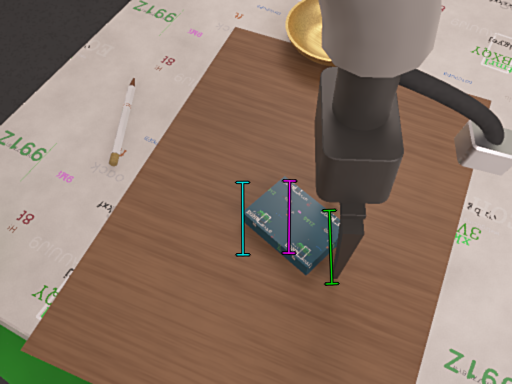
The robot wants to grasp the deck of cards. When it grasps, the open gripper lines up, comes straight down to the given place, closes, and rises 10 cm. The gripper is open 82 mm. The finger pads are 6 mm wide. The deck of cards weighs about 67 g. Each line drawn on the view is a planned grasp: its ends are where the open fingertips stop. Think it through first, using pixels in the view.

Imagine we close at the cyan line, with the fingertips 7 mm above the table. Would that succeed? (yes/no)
Open fingertips: [242, 182] and [242, 254]
Way in: clear.
The fingers overlap it by 9 mm from their tips.
They meet a corner or a slope.
That's too steep for friction to hold.
Answer: no
